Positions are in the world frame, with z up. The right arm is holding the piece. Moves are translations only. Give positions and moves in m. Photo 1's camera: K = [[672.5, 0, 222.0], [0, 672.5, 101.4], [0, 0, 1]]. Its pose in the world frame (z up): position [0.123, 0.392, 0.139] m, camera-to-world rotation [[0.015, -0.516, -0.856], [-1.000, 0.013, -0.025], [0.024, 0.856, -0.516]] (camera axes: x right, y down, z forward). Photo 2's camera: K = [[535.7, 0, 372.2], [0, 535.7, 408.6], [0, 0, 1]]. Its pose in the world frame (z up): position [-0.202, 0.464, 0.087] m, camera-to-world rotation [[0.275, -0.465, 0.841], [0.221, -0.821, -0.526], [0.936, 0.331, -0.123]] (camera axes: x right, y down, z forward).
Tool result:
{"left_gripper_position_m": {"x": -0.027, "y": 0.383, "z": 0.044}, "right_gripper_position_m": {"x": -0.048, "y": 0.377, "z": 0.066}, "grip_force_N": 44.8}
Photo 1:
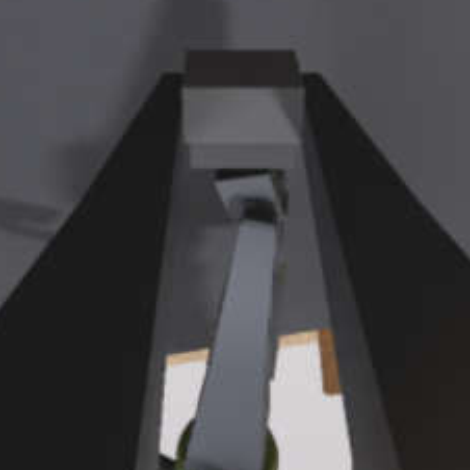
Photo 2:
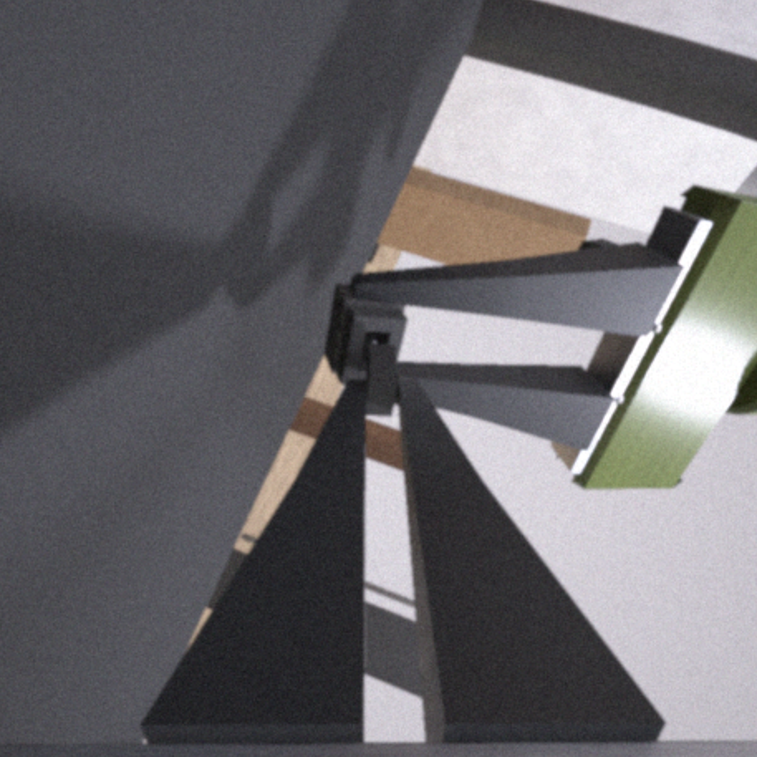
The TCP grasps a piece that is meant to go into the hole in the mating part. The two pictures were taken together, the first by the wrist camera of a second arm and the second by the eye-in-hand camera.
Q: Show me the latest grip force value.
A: 44.8 N

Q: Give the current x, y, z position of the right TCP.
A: {"x": -0.048, "y": 0.377, "z": 0.066}

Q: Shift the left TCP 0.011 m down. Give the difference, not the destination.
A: {"x": 0.000, "y": 0.000, "z": -0.011}

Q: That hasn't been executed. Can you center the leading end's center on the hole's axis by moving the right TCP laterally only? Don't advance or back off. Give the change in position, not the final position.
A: {"x": -0.001, "y": 0.000, "z": -0.001}
